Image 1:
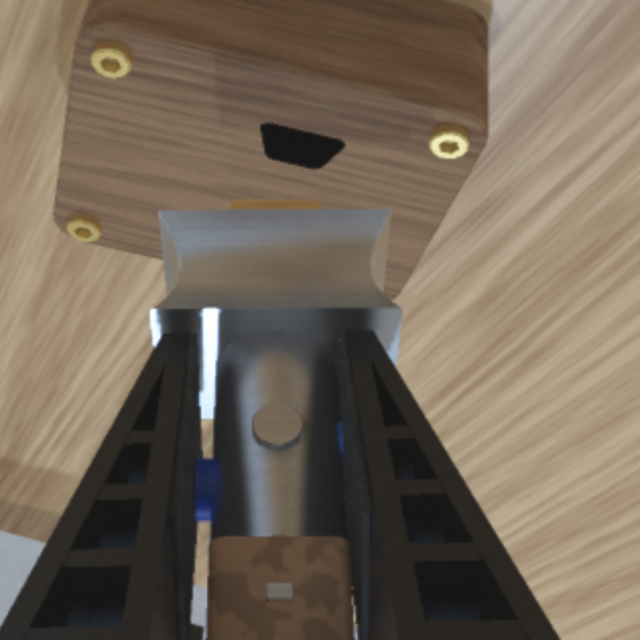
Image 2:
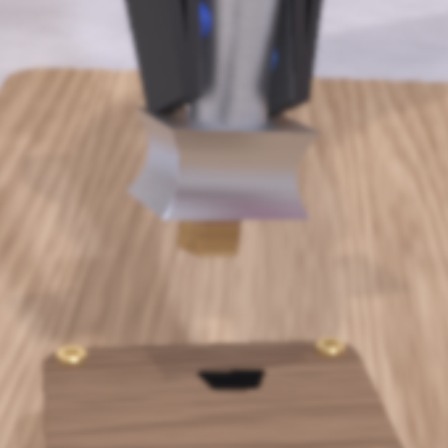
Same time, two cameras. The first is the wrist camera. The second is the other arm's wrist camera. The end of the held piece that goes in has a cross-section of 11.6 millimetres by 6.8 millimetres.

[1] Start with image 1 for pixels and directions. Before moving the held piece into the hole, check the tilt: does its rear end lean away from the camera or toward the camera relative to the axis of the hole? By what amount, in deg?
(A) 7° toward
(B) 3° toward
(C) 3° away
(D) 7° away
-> A

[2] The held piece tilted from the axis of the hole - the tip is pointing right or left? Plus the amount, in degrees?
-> Left, 6°

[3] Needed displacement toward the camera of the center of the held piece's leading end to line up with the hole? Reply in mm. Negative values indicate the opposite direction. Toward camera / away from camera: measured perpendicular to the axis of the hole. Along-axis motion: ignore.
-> -9.7

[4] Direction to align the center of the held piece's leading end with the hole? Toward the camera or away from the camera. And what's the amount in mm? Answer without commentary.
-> Away, 9.7 mm

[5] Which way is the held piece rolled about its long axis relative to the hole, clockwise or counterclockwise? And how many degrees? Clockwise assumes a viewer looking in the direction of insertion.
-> Counterclockwise, 13°

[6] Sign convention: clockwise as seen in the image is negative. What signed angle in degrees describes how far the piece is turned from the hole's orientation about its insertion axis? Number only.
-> 13
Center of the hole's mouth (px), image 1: [298, 148]
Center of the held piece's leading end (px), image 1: [274, 218]
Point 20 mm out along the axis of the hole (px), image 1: [283, 258]
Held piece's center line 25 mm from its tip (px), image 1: [276, 374]
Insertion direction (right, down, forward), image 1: [0.13, -0.78, 0.61]
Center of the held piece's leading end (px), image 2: [211, 252]
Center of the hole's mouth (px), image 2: [233, 380]
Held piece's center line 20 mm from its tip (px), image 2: [223, 140]
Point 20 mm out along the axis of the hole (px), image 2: [237, 279]
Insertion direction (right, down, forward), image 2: [-0.01, 0.88, 0.47]
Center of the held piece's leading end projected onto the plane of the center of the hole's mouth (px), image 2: [208, 356]
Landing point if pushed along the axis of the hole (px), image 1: [291, 100]

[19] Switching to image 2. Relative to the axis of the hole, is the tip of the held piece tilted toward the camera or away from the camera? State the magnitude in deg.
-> Toward, 9°

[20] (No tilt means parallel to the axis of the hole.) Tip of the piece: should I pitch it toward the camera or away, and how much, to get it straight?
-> Away, 9°

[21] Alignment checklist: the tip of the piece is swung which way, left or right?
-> left

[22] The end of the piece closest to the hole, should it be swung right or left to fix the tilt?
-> It should be swung right.
